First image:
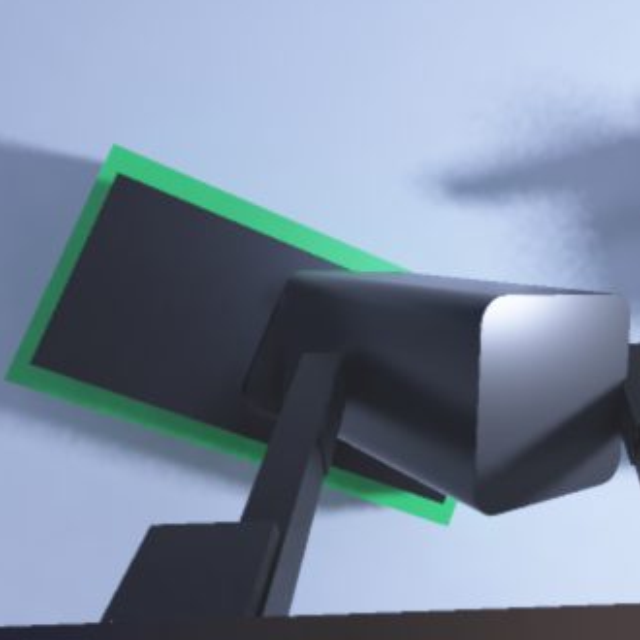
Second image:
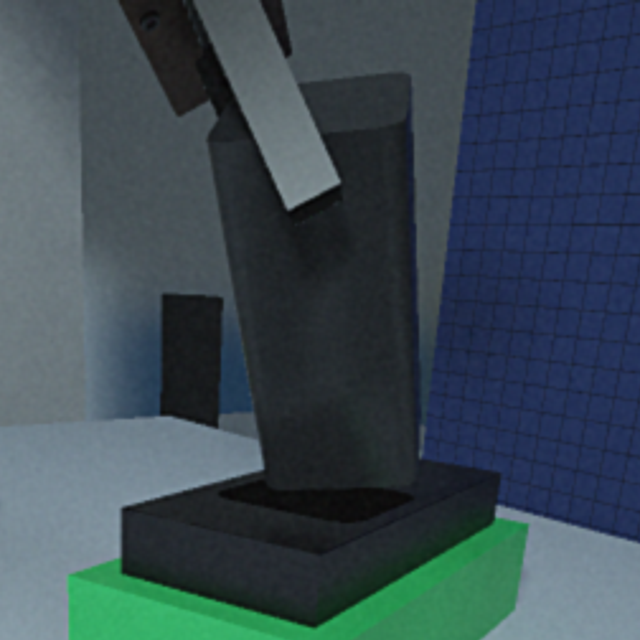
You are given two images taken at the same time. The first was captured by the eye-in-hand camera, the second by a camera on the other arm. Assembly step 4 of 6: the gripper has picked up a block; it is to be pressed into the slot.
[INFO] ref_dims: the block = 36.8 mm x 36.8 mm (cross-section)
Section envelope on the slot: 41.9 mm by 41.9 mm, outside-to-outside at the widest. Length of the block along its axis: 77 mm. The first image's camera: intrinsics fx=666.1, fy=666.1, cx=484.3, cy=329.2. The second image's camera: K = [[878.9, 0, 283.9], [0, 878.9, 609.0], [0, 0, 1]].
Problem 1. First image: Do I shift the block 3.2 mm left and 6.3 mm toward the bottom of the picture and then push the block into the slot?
Not yet. Tilt the block's tail end 24° left and 7° toward the top of the picture, pivoting on its leading end. Twist it 23° clockwise, as seen from its tail end. Then make that move, and slide it straight in.
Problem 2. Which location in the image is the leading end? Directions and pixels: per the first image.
(350, 340)
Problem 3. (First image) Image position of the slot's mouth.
(335, 362)
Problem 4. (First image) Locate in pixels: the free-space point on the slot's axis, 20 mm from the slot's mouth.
(339, 366)
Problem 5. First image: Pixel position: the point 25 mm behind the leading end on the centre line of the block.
(401, 355)
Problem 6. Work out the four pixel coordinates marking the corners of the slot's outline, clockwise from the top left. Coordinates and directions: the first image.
(292, 265), (430, 321), (376, 456), (232, 406)
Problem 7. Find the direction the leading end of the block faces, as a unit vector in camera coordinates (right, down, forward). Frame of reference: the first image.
[-0.63, -0.12, 0.77]
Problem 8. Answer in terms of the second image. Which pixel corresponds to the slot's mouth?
(318, 495)
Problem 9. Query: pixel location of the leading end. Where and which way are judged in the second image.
(345, 445)
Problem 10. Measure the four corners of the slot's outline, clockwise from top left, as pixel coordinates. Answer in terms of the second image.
(205, 494), (291, 470), (424, 495), (352, 526)
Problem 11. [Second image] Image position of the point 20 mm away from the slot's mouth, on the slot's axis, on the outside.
(324, 417)
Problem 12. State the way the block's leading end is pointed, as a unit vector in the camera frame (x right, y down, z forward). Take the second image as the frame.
[0.13, 0.72, 0.68]
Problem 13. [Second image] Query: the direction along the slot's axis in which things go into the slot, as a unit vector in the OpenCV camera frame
[-0.06, 0.93, 0.35]
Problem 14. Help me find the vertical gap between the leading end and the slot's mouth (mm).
14.2
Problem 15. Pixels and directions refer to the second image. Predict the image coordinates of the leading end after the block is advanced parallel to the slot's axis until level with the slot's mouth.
(340, 500)
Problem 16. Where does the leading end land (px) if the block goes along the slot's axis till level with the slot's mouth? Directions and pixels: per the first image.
(347, 340)
